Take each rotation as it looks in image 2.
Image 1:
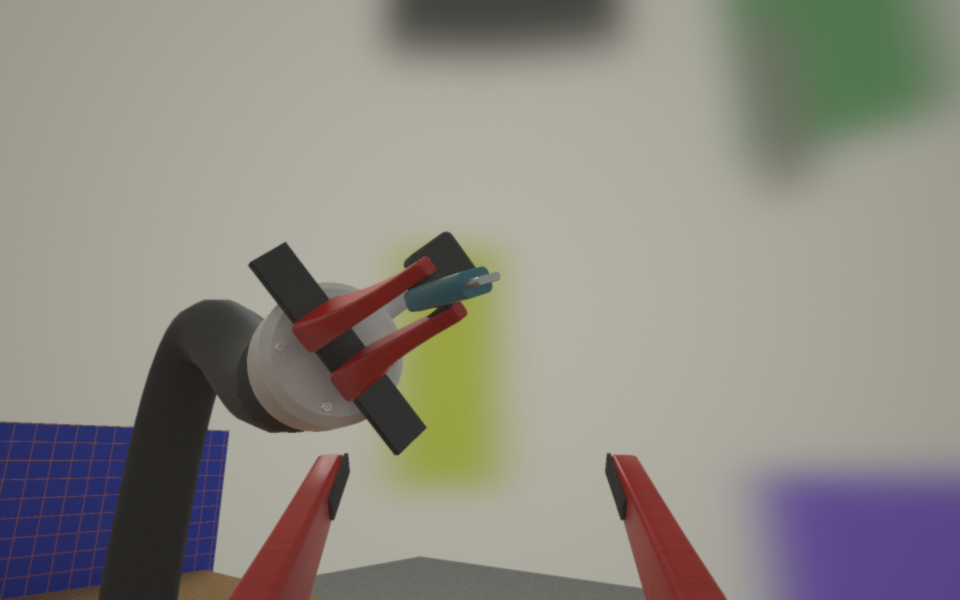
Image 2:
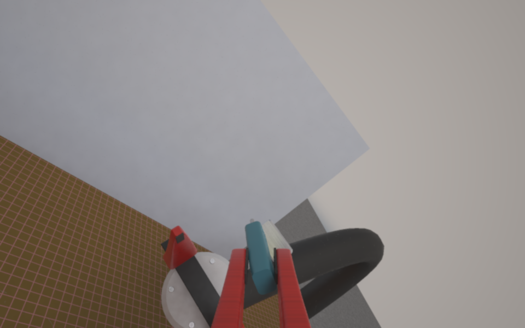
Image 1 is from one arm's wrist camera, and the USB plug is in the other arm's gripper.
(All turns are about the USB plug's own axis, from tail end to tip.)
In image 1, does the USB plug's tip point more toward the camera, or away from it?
Toward
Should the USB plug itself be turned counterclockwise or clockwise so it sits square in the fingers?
Clockwise
